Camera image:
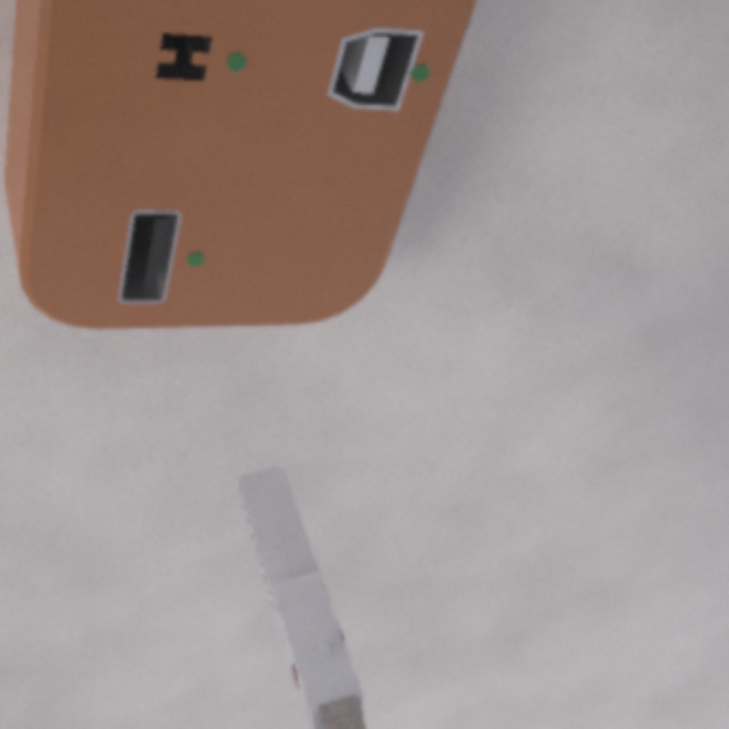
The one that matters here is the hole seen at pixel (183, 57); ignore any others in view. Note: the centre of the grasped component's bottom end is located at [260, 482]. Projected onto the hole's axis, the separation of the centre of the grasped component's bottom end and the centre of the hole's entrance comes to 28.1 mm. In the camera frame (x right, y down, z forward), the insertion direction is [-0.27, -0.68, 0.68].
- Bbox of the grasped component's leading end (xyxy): [241, 467, 279, 496]
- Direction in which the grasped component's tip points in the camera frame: [-0.27, -0.68, 0.68]
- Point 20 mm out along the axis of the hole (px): [232, 178]
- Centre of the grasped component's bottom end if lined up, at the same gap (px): [255, 237]
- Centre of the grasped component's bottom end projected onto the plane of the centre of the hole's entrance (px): [199, 296]
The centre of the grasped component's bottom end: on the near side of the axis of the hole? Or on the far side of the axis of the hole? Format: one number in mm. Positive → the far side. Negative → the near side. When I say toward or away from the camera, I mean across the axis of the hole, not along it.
30
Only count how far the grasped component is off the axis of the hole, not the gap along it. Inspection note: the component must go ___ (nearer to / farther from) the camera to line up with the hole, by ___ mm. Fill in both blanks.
Nearer to, 30 mm
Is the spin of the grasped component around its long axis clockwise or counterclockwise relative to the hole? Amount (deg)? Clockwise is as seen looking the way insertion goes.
17 degrees counterclockwise
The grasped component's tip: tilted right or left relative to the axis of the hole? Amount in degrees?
0 degrees
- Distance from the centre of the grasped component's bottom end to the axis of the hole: 31 mm
